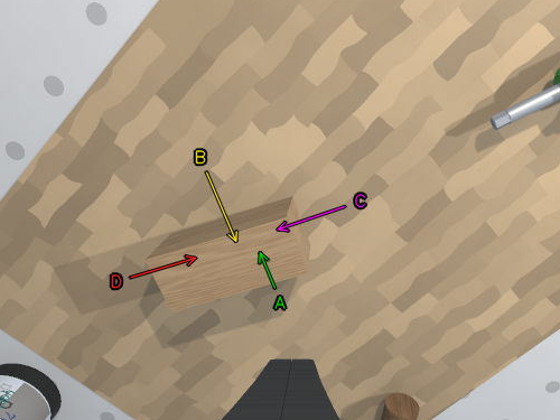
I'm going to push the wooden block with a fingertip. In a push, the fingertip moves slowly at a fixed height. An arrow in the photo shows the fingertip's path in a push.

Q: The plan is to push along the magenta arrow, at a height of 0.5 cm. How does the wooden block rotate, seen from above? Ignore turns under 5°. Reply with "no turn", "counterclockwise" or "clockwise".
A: no turn
